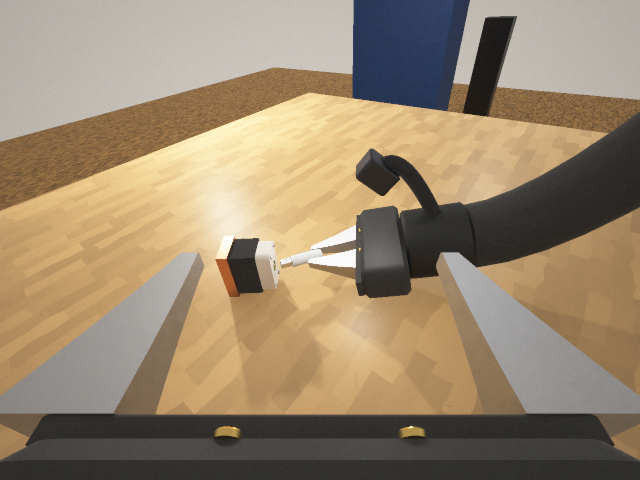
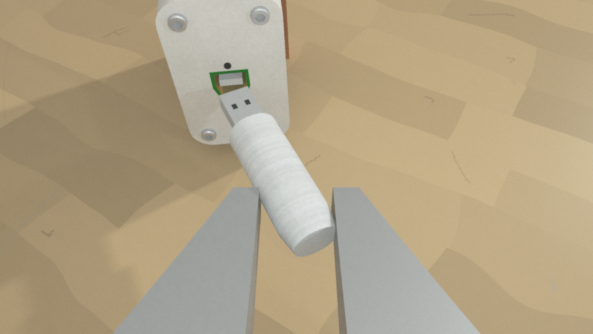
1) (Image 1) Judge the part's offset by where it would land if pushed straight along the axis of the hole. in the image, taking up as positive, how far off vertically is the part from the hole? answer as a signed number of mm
+1.0 mm
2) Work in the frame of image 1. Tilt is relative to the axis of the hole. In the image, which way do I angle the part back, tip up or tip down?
Tip up
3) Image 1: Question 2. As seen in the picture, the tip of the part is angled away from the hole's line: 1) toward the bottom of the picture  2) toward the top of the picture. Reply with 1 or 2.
1
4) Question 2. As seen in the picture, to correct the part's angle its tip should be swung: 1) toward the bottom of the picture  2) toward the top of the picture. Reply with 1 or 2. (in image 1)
2
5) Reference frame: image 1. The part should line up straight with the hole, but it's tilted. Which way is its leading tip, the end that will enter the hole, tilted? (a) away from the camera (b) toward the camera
b
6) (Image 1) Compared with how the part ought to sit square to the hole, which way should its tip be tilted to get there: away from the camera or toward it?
Away from the camera
